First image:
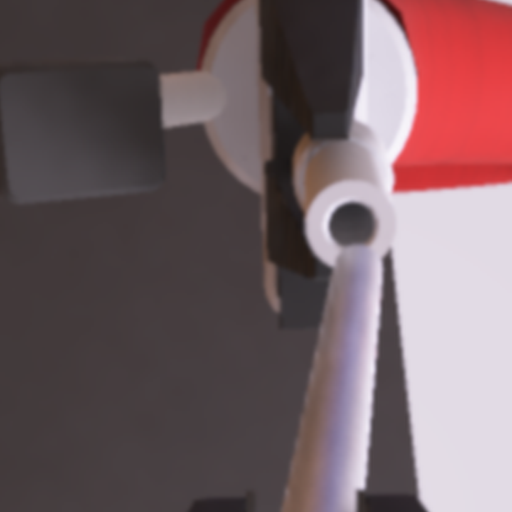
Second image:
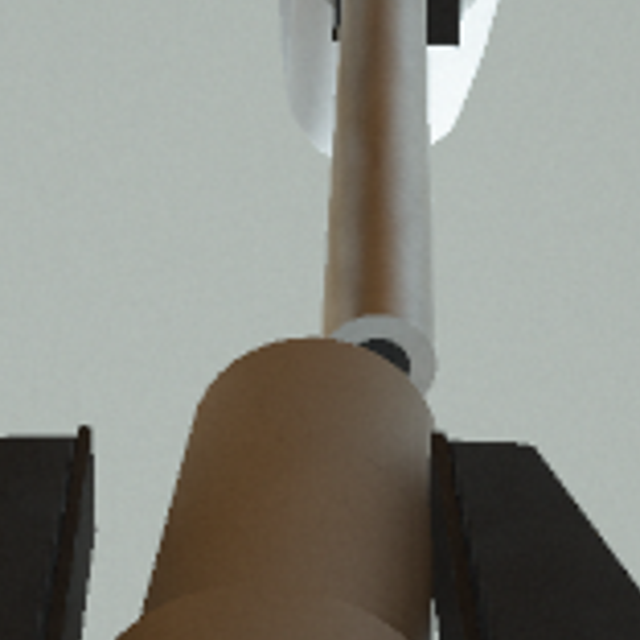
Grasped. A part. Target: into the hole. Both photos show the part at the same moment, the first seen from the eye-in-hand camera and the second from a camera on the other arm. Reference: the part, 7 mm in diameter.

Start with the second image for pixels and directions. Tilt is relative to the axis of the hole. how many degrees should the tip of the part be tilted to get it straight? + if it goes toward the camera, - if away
+5°
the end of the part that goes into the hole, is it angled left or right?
right
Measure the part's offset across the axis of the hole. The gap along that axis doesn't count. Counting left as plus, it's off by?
-3 mm
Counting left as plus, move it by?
3 mm
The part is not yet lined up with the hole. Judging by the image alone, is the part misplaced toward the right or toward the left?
Toward the right
